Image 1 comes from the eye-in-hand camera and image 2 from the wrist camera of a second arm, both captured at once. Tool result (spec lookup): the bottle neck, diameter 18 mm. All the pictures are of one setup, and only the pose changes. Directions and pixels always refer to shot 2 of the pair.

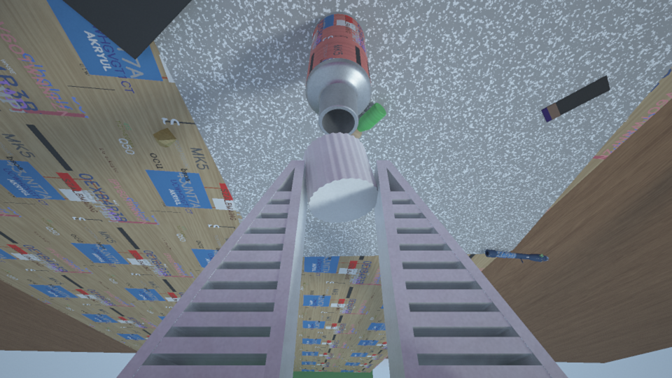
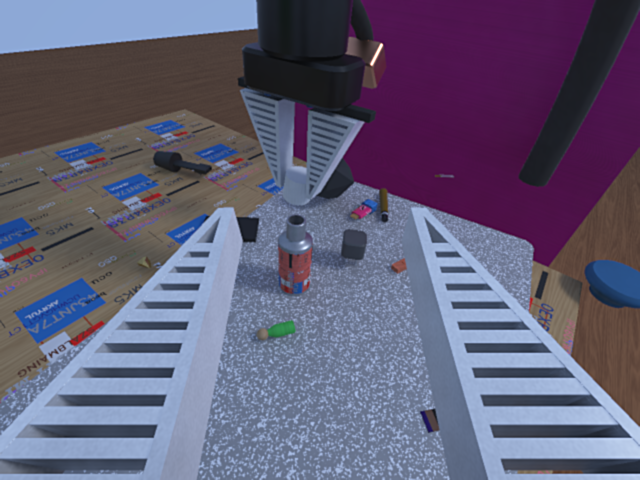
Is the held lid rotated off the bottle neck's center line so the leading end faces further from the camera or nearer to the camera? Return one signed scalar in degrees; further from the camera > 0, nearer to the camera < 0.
5
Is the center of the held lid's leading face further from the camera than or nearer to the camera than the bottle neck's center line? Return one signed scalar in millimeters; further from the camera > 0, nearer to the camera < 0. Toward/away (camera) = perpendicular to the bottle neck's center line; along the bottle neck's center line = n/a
2
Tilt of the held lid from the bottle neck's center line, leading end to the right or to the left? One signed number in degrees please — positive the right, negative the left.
-7
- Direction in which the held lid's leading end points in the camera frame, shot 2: [-0.20, 0.68, 0.70]

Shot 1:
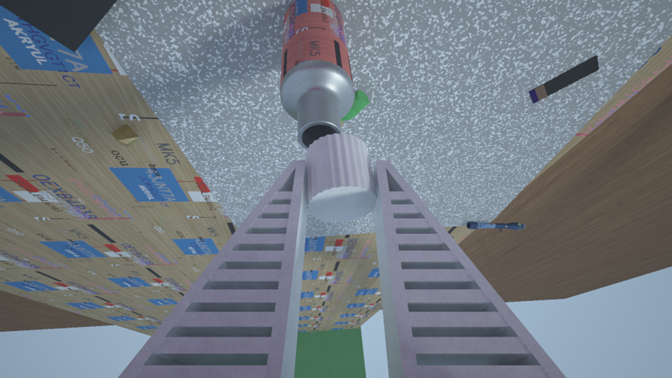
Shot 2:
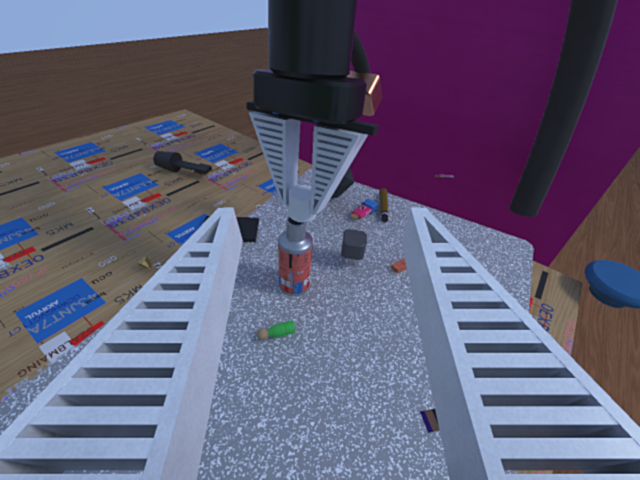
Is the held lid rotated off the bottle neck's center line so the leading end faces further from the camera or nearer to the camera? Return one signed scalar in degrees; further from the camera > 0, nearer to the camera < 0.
1
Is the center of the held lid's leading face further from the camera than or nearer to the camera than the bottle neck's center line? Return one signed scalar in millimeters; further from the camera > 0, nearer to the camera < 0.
-3
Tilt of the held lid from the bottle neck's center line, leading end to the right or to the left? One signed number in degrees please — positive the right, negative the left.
-1
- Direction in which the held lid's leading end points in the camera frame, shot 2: [-0.09, 0.75, 0.66]

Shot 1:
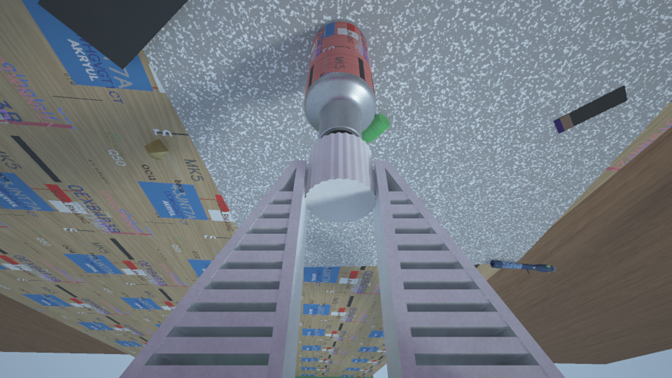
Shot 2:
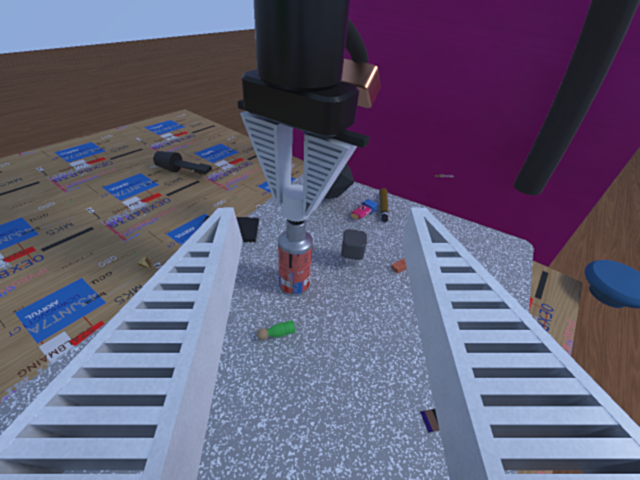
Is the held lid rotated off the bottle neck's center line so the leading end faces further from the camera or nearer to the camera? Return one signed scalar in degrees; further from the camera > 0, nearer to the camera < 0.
0
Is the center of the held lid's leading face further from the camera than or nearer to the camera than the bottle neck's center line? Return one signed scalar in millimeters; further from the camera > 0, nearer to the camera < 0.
0
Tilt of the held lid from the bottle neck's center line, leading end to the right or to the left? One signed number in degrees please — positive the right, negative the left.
0
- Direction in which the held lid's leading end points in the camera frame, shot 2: [-0.07, 0.76, 0.65]
